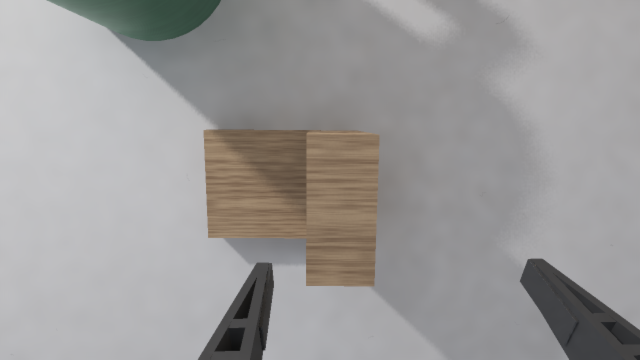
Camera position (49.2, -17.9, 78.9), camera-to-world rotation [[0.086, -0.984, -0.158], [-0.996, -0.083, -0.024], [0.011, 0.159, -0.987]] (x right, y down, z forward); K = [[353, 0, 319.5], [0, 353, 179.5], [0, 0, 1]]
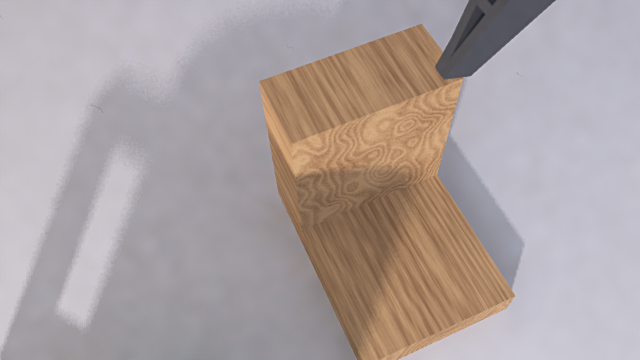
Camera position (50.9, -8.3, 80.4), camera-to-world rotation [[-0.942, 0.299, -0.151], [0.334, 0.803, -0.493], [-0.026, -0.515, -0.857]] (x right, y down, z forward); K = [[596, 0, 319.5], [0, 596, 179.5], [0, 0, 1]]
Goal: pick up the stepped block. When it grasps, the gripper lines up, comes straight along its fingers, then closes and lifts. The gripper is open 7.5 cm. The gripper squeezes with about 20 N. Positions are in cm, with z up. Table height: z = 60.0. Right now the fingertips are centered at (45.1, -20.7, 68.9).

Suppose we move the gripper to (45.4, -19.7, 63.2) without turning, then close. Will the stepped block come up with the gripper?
Yes.
